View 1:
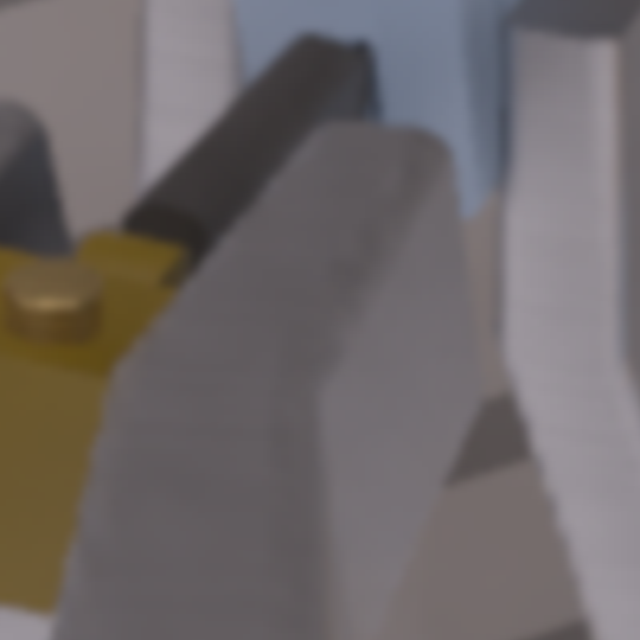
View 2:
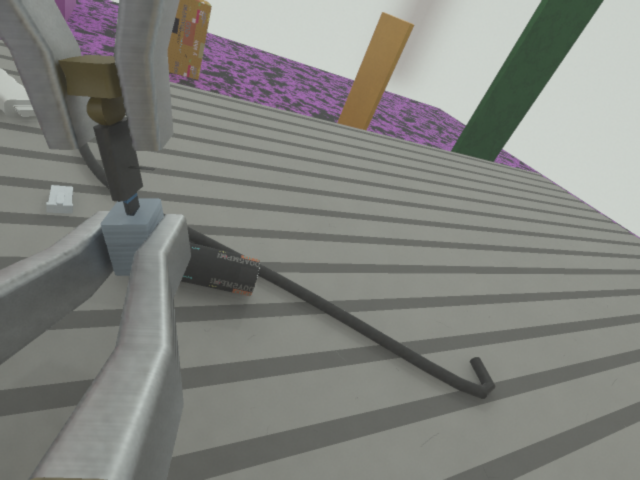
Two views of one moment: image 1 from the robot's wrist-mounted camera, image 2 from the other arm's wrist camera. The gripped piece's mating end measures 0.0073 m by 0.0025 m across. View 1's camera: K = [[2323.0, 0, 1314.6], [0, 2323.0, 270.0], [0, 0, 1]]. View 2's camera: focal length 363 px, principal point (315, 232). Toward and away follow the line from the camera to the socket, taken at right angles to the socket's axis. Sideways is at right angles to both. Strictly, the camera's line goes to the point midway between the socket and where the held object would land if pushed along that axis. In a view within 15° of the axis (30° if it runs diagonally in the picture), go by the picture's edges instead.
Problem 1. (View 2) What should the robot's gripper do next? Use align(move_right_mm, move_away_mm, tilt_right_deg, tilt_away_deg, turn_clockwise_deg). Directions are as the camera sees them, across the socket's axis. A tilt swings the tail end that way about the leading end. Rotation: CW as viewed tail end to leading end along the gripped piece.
align(0.0, -0.2, 0, 0, -12)
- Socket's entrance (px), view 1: (357, 87)
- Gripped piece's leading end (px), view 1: (355, 86)
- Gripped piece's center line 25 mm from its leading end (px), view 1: (217, 245)
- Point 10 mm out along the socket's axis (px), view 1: (306, 145)
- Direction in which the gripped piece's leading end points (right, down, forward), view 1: [0.00, -0.49, 0.87]
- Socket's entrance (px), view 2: (132, 210)
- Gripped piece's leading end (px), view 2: (132, 210)
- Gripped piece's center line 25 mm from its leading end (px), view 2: (117, 147)
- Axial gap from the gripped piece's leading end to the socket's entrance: 0.1 mm
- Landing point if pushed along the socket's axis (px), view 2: (132, 210)
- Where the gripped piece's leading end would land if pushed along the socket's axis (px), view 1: (355, 85)
